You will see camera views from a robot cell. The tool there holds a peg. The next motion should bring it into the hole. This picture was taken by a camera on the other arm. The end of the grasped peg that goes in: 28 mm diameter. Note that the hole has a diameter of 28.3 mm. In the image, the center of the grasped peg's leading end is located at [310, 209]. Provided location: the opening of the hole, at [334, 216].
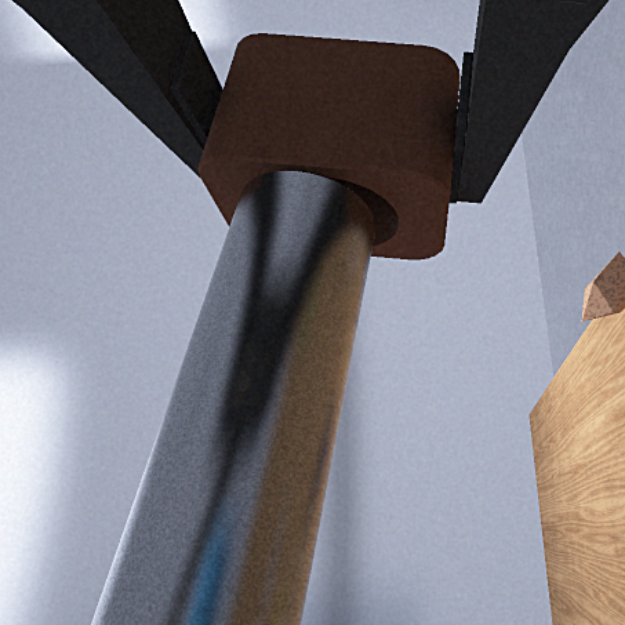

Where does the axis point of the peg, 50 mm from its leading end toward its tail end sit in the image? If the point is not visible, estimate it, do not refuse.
[247, 450]
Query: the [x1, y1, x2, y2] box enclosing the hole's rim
[269, 176, 398, 248]
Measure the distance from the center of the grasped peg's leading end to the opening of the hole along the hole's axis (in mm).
1.9 mm
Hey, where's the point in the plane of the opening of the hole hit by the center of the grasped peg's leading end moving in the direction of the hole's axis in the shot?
[312, 202]
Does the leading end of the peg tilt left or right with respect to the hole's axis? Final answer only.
Right
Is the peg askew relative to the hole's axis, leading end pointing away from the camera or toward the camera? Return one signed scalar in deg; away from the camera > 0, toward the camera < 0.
4
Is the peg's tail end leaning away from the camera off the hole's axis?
No
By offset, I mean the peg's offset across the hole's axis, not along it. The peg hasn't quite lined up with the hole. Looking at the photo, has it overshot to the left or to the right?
It has overshot to the left.
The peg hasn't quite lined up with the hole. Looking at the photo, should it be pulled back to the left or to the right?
It should be pulled back to the right.
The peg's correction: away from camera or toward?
Away from the camera.
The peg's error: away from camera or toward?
Toward the camera.
